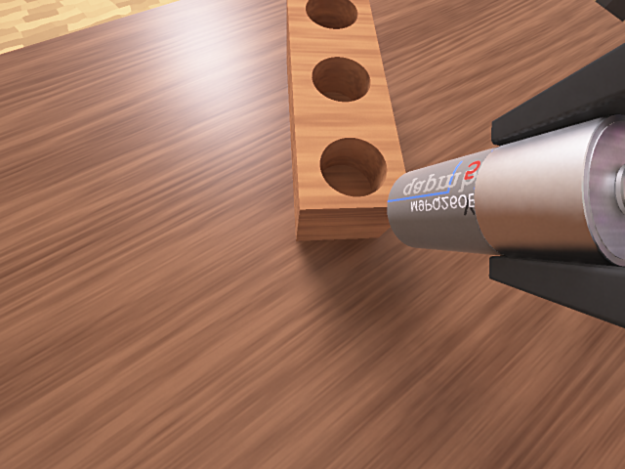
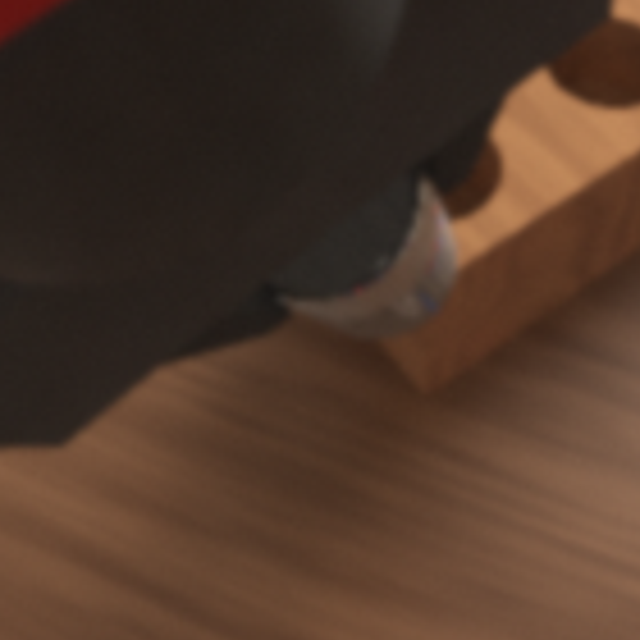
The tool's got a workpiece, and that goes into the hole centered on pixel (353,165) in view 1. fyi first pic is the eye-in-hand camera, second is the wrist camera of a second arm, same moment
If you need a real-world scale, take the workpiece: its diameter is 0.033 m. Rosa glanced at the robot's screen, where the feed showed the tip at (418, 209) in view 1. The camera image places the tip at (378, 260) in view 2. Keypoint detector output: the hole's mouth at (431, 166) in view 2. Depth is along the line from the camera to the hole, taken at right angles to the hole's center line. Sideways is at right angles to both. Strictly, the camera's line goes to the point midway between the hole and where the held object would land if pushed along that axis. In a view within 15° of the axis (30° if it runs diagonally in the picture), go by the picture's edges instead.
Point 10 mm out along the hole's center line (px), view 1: (358, 154)
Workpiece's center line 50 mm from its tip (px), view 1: (563, 196)
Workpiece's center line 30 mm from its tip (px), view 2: (351, 233)
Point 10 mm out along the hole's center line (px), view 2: (430, 139)
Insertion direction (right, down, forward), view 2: [0.00, 0.51, 0.86]
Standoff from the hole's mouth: 13 mm
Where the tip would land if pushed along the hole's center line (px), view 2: (381, 293)
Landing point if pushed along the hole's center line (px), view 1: (405, 220)

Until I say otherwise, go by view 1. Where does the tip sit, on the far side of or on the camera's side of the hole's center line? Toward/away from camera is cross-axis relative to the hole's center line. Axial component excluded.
Camera's side

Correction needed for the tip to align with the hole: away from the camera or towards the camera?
Away

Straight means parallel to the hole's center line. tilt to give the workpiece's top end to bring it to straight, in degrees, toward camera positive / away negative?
-5°

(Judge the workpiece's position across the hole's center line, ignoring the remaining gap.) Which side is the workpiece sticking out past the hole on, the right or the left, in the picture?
right

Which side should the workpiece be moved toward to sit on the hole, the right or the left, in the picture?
left

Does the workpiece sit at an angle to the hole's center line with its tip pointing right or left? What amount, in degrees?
Left, 24°

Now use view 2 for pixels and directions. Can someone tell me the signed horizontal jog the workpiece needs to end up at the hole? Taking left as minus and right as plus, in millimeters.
+13 mm

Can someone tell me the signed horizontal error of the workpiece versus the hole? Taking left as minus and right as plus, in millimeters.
-13 mm
